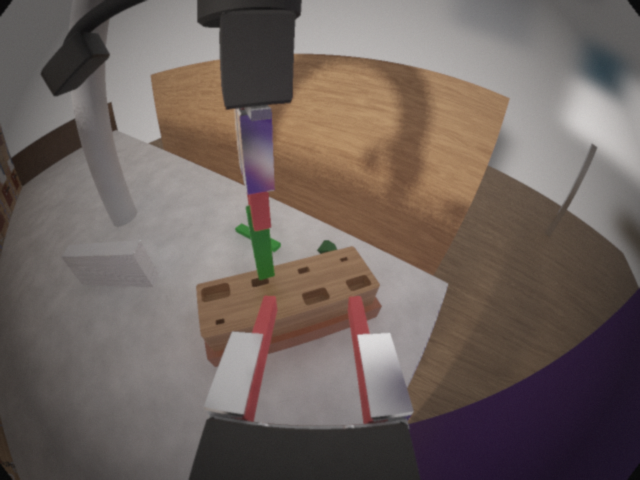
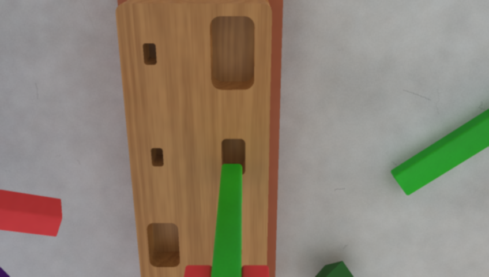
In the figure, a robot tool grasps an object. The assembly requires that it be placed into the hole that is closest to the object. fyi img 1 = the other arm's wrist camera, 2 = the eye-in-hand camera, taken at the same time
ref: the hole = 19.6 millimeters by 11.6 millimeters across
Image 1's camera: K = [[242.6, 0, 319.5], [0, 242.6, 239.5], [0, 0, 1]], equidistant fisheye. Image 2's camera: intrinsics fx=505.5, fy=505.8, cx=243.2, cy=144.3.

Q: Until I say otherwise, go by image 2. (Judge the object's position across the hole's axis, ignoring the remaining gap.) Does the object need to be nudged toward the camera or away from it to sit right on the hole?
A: Toward it
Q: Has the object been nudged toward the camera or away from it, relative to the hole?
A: Away from it
